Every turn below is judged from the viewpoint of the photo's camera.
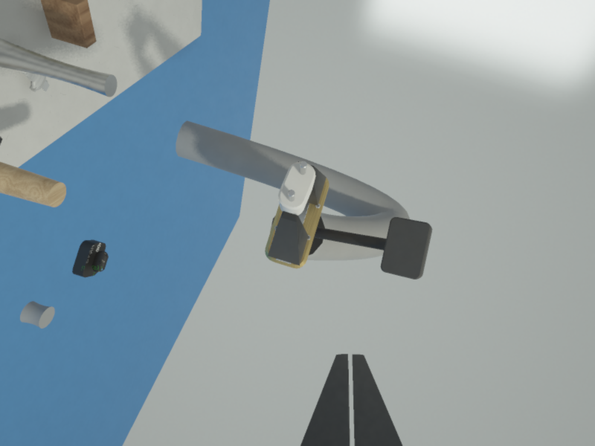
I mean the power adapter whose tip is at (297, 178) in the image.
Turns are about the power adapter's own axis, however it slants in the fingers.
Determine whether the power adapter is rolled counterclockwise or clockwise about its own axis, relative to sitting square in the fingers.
Clockwise
